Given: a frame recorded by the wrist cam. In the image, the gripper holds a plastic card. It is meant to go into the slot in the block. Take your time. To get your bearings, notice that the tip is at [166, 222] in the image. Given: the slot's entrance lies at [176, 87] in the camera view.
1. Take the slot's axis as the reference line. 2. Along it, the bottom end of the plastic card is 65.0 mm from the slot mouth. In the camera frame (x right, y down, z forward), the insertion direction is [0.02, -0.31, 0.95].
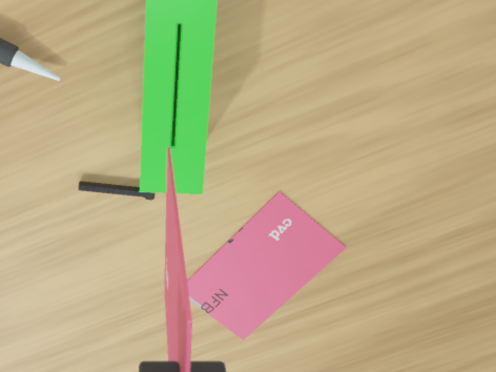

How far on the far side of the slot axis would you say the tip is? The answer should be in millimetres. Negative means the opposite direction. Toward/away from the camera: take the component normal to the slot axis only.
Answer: 30
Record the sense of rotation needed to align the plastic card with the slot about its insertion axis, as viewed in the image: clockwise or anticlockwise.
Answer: clockwise
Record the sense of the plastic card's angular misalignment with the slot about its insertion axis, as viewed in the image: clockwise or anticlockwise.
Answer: anticlockwise
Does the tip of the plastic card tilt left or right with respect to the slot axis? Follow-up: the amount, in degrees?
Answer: Left, 1.3°
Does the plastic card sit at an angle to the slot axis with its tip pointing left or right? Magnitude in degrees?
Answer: Left, 1.3°
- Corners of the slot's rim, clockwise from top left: [177, 25], [181, 26], [174, 145], [171, 144]
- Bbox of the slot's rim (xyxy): [171, 25, 181, 145]
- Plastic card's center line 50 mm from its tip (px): [174, 317]
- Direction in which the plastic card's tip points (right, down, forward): [0.00, -0.31, 0.95]
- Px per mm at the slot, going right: 2.3
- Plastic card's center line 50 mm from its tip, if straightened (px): [170, 317]
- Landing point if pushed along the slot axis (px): [164, 153]
